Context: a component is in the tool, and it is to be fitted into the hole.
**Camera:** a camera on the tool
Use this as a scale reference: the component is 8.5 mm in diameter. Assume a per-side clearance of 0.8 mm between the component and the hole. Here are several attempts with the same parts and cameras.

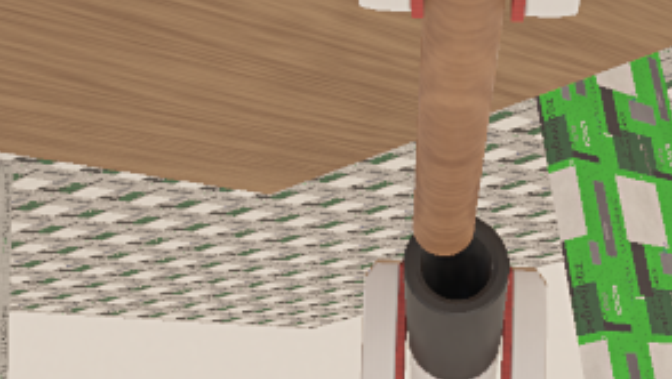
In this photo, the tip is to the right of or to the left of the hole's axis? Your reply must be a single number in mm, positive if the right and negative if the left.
-1.9

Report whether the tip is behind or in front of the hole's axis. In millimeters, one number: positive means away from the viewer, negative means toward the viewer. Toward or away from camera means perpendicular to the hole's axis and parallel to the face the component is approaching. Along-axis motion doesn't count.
+3.8

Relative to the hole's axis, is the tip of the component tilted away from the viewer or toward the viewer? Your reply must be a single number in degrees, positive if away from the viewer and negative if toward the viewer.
-2
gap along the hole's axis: 2.6 mm

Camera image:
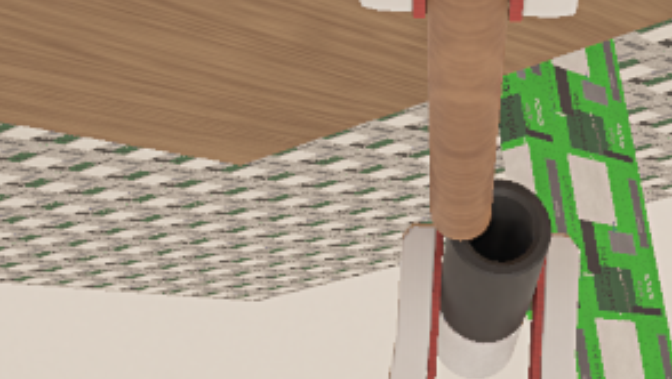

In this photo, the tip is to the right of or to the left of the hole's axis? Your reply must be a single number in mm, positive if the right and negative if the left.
-5.8

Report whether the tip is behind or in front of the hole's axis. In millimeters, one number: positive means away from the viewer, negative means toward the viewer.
-1.5

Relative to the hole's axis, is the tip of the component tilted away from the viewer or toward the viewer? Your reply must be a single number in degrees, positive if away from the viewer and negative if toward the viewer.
0
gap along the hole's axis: 5.1 mm

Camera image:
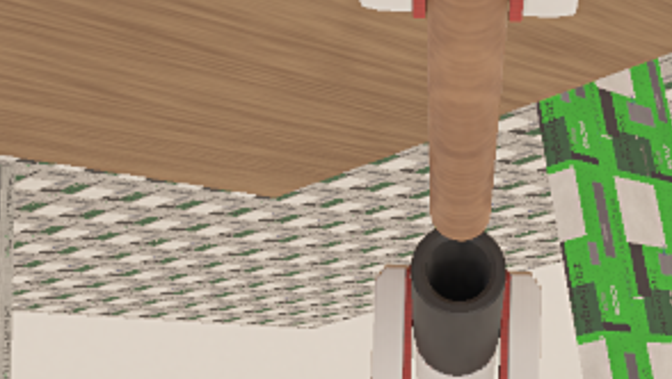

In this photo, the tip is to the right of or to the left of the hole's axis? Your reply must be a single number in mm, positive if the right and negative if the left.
0.0

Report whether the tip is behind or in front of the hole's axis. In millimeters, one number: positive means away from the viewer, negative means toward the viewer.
-0.1

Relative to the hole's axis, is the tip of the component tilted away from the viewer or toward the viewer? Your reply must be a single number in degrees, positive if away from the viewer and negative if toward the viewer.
0
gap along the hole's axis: 21.8 mm
